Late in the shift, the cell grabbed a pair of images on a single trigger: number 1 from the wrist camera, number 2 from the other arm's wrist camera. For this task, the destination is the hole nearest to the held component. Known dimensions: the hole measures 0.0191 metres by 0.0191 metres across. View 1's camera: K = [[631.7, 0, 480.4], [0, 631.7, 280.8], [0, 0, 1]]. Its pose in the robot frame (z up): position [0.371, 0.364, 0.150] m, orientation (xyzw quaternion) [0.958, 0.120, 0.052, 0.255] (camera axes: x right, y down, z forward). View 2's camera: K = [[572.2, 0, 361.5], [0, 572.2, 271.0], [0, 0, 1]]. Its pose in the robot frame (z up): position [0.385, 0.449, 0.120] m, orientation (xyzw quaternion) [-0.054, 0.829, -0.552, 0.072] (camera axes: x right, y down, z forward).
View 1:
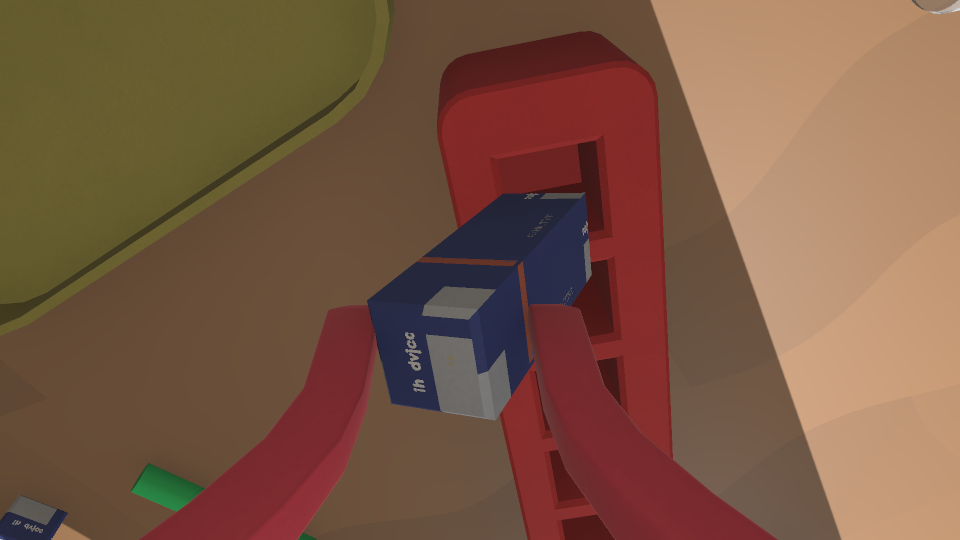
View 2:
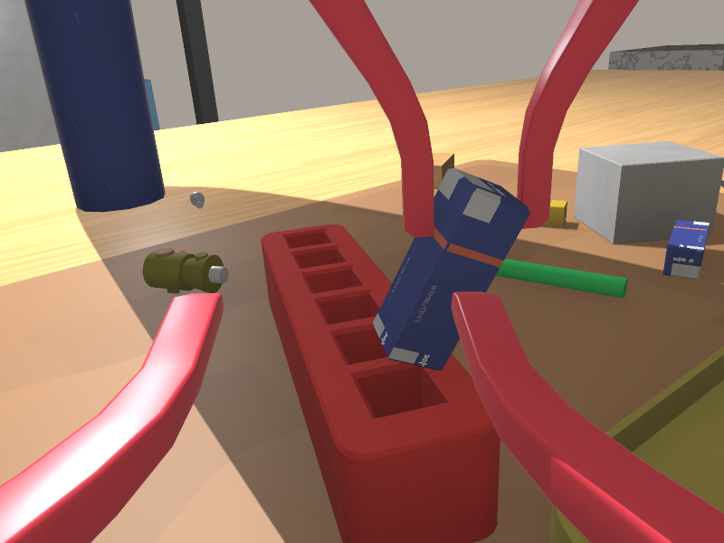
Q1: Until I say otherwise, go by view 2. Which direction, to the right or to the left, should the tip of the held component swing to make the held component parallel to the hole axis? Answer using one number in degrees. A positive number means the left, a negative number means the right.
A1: -27
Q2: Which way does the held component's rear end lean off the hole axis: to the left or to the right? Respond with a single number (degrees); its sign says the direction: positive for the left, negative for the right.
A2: -27
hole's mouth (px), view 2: (400, 386)
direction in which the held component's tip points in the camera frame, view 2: [-0.39, 0.85, 0.36]
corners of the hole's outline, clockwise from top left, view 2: (356, 374), (421, 361), (448, 398), (376, 414)
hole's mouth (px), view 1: (553, 198)
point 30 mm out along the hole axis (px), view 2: (396, 282)
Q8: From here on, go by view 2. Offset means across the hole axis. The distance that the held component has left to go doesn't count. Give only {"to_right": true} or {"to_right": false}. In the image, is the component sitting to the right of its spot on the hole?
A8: {"to_right": true}
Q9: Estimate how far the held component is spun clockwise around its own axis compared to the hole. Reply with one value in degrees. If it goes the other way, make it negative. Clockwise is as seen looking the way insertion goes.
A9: 1
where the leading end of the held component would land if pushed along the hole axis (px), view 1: (542, 211)
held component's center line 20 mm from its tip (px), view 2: (438, 285)
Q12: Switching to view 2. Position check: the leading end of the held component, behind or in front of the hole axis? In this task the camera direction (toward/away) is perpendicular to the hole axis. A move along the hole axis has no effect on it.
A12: behind
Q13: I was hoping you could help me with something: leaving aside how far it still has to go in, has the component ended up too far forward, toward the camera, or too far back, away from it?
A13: back
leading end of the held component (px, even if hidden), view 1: (548, 232)
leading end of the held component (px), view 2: (405, 348)
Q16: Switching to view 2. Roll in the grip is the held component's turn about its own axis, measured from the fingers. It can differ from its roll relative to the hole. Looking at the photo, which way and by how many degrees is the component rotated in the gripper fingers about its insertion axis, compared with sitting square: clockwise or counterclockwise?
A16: counterclockwise, 10°
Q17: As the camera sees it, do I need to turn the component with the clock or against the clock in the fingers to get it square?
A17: with
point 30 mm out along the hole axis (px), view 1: (579, 272)
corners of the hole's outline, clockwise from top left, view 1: (497, 161), (597, 142), (605, 232), (513, 249)
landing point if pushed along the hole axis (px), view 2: (406, 379)
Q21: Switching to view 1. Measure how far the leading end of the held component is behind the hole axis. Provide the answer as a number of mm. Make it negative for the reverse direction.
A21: 2.1
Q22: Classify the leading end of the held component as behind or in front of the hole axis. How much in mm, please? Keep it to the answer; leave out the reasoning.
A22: behind, 2.1 mm
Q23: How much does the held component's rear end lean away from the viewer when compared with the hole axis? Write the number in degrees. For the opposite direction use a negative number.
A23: -12
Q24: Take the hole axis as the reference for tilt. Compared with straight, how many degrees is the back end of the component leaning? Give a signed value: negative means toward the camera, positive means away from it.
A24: -12°
